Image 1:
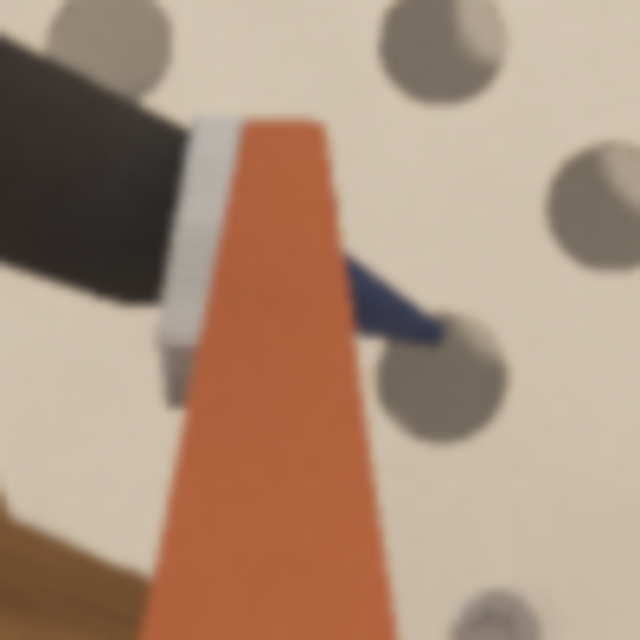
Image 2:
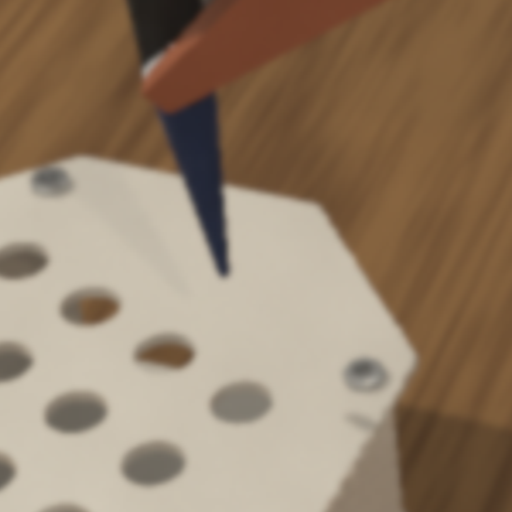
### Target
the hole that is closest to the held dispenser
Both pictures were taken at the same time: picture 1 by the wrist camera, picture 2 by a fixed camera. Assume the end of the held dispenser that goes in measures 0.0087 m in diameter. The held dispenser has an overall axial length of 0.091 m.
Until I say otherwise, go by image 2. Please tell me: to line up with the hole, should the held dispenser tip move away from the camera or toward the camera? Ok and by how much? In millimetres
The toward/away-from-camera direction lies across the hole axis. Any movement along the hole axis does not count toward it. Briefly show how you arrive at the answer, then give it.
Tip at (224, 273), hole at (241, 402)
Gap along the axis ≈ 23.9 mm
Pushed straight in, it lands at (240, 398)
Its miss has a component of 3.6 px away from the camera
Scale that way ≈ 4.56 px/mm
Offset = 3.6 / 4.56 = 0.8 mm
So: toward, 0.8 mm
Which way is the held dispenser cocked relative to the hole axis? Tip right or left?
right
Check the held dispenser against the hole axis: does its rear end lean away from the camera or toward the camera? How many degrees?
toward, 15°
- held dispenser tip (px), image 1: (432, 333)
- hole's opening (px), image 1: (441, 377)
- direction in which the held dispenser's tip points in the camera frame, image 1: [0.26, 0.20, 0.94]
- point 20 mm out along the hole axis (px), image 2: (227, 297)
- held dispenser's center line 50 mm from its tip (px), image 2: (174, 47)
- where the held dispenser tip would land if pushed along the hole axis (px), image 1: (452, 375)
